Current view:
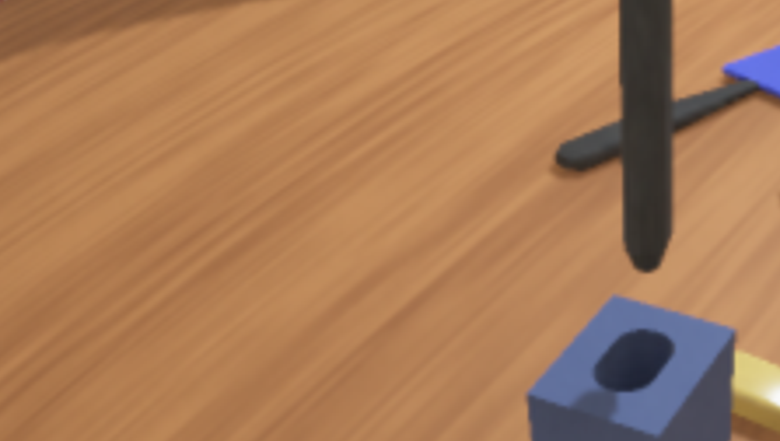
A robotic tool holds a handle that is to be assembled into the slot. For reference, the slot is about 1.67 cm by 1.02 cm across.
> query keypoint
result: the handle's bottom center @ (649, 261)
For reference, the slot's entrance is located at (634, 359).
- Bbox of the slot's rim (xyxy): [592, 329, 675, 392]
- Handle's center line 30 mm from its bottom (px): (647, 72)
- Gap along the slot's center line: 16 mm
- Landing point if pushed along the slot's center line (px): (650, 346)
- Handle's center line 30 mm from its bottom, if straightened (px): (648, 82)
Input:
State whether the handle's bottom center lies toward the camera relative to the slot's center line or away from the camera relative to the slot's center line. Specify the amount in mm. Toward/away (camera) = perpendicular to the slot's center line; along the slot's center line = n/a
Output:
Away, 3 mm
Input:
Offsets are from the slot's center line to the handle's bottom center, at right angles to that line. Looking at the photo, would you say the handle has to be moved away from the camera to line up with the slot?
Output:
No
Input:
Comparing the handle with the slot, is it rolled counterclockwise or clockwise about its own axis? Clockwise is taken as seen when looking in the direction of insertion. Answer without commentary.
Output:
Counterclockwise
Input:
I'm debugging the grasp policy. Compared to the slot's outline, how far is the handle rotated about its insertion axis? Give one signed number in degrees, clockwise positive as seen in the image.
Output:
-14°
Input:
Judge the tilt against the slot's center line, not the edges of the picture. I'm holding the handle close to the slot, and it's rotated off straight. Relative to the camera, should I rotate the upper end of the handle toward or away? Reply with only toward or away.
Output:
toward
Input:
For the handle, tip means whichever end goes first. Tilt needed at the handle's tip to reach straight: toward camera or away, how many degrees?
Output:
Away, 8°
